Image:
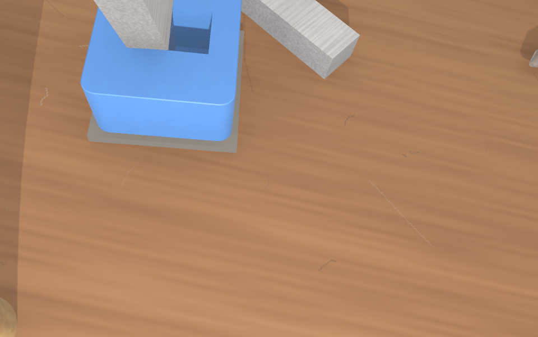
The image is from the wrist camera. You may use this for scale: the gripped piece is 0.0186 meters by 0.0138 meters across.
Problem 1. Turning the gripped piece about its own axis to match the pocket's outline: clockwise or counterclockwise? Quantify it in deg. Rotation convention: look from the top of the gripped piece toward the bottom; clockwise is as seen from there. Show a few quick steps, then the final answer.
Across its bottom, its midline runs from [130, 21] to [170, 24]
Matched to the pocket, that would run from [129, 22] to [170, 23]
So it's rolled about 1° clockwise
Answer: Counterclockwise, 1°

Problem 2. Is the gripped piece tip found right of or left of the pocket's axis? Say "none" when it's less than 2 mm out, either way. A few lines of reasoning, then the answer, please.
Bottom at [150, 23], pocket at [189, 30]
Gap along the axis ≈ 5.3 mm
Pushed straight in, it lands at [152, 33]
Its miss has a component of 37.9 px left
Scale that way ≈ 2.91 px/mm
Offset = 37.9 / 2.91 = 13.0 mm
Answer: Left

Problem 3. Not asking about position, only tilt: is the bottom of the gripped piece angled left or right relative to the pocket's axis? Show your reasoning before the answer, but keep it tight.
Bottom at [150, 23]
10 mm back along its center line: [142, 7]
If it were straight, that would be at [146, 0]
The difference has a component of 5.2 px left
At about 3.25 px/mm, that's 5.2 / 3.25 = 1.6 mm
Its top leans asin(1.6 / 10) = 9° that way, so its bottom points right
Answer: Right

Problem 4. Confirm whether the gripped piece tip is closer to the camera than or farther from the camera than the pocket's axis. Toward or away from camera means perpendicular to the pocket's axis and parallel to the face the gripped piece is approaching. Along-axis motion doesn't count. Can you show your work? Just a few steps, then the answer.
Bottom at [150, 23], pocket at [189, 30]
Gap along the axis ≈ 5.3 mm
Pushed straight in, it lands at [152, 33]
Its miss has a component of 1.9 px closer to the camera
Scale that way ≈ 2.26 px/mm
Offset = 1.9 / 2.26 = 0.8 mm
Answer: Closer

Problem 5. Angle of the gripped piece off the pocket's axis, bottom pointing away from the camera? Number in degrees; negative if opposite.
14

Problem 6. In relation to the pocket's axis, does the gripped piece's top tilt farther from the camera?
No

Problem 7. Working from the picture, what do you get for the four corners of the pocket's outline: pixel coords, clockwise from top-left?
[172, 7], [212, 11], [208, 54], [165, 49]

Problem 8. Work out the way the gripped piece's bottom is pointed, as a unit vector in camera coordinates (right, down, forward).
[0.00, 0.17, 0.99]

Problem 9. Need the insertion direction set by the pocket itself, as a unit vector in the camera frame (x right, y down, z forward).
[-0.13, 0.41, 0.90]
